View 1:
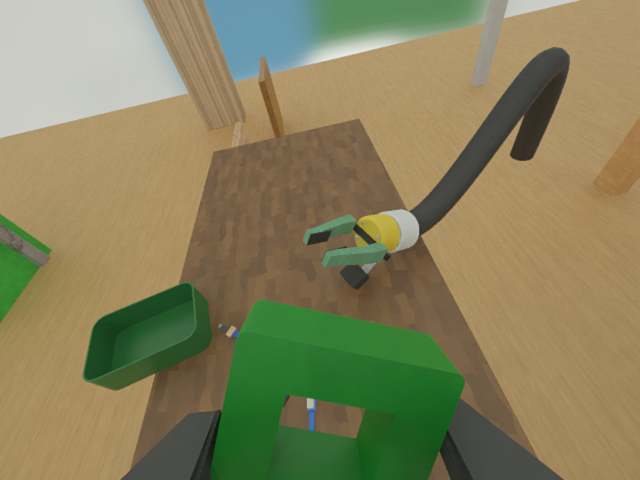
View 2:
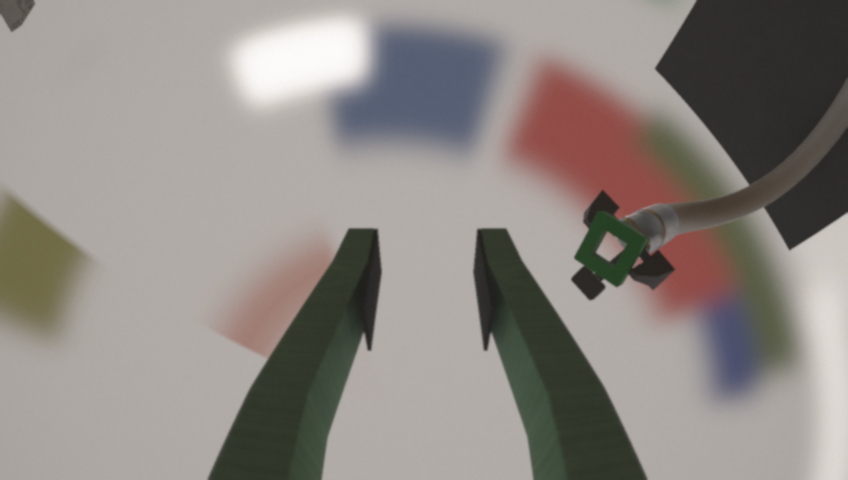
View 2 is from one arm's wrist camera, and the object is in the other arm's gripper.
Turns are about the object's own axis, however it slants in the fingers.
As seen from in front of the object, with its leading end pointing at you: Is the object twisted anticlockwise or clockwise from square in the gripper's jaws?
anticlockwise
